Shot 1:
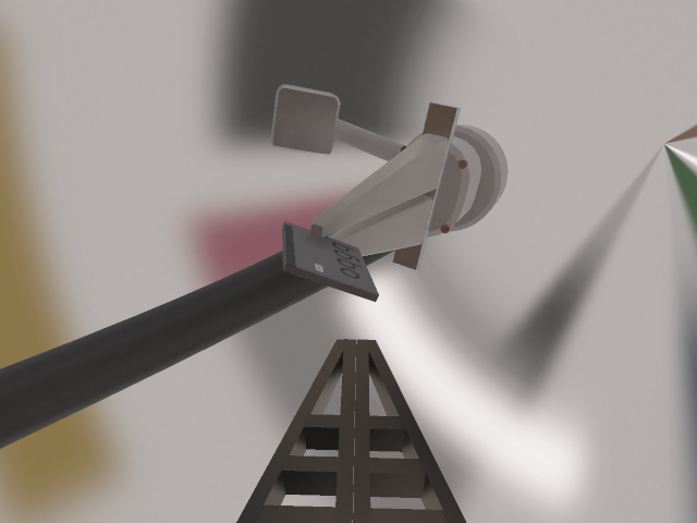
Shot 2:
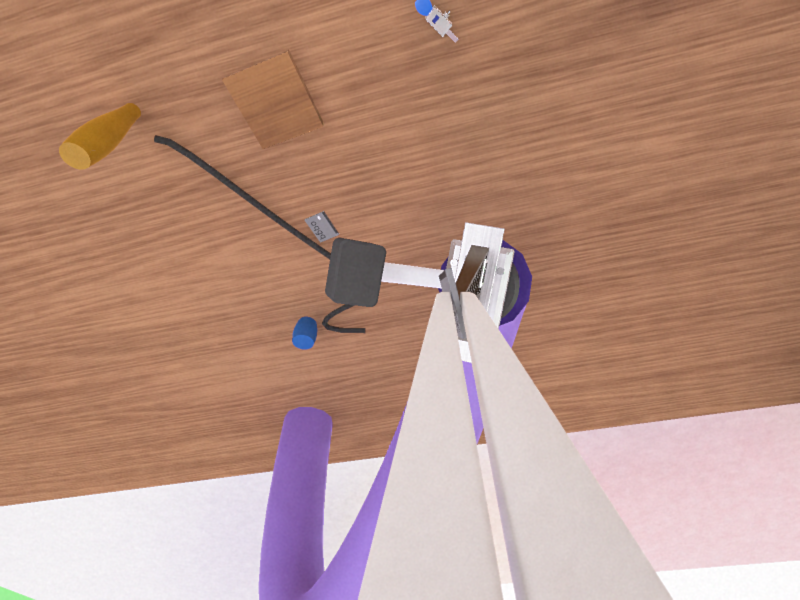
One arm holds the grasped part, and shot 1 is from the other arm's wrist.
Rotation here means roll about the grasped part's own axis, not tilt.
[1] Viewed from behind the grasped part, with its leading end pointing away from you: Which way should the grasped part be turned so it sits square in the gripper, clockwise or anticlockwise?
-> Clockwise
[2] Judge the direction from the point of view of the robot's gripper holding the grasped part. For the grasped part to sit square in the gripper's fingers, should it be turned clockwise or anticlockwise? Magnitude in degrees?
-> 13.7° clockwise
